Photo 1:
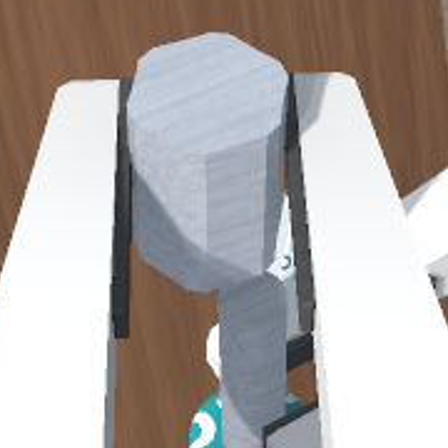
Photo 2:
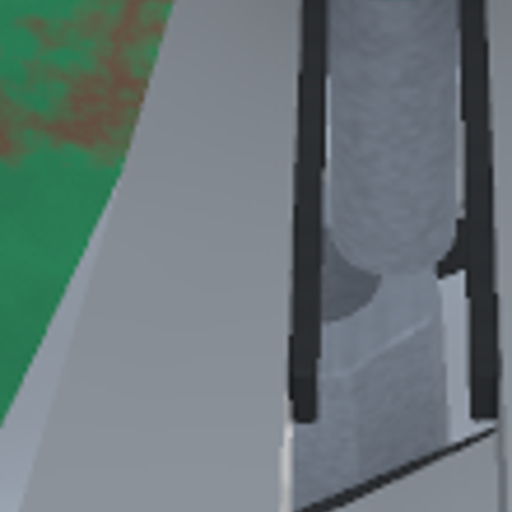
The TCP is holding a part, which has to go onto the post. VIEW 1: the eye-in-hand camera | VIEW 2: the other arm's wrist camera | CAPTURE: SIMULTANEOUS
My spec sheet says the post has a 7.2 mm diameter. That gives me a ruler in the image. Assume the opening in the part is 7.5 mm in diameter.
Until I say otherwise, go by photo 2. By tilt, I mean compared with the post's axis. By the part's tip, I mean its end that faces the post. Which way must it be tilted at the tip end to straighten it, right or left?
right

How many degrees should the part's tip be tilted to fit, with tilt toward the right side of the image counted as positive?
3°

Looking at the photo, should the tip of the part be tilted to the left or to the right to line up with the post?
To the right.

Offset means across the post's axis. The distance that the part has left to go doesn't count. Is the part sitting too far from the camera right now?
Yes

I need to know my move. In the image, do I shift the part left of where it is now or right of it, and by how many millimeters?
Right of it, 4.4 mm

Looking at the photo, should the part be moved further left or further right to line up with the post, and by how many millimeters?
Further right, 4.4 mm
